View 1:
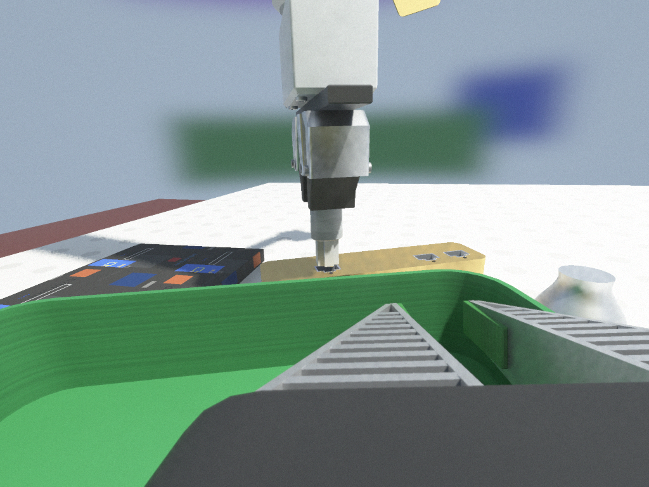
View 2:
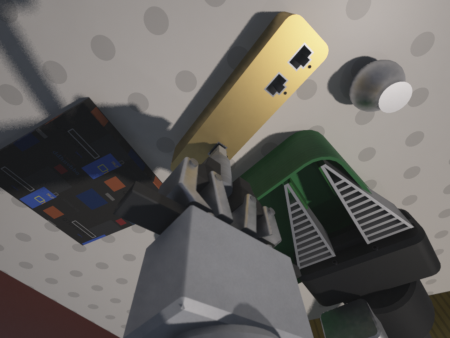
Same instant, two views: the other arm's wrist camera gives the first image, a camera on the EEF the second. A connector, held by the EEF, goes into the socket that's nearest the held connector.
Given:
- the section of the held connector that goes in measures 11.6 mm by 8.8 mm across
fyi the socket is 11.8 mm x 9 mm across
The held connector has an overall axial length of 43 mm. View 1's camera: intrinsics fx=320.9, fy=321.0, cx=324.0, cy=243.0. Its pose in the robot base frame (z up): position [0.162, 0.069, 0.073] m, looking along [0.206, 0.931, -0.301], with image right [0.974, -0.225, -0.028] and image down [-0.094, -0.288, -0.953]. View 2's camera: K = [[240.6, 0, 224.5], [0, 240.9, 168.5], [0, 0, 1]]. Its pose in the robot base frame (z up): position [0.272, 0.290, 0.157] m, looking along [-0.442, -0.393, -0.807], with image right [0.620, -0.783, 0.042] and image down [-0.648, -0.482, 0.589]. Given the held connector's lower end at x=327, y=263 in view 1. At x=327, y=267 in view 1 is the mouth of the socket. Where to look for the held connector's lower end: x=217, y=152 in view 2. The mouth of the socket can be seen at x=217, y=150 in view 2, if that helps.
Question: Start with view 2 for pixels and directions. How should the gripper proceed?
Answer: It's lined up and straight, so slide it straight in.

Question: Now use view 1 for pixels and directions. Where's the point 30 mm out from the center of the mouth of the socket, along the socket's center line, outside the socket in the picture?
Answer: x=326, y=214

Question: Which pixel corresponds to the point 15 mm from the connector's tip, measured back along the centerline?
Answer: x=326, y=237

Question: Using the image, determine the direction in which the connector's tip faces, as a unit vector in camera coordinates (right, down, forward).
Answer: [0.02, 0.95, 0.30]

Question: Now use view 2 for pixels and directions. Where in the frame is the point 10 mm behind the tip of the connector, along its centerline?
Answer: x=217, y=160

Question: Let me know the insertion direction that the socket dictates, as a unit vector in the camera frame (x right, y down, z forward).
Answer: [-0.04, -0.59, 0.81]

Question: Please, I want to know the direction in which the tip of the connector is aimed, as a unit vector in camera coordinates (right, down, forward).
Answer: [-0.05, -0.59, 0.81]

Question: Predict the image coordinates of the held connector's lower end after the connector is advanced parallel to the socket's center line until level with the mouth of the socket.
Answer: x=217, y=150

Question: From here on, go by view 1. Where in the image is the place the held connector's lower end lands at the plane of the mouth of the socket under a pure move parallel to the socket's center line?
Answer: x=327, y=267
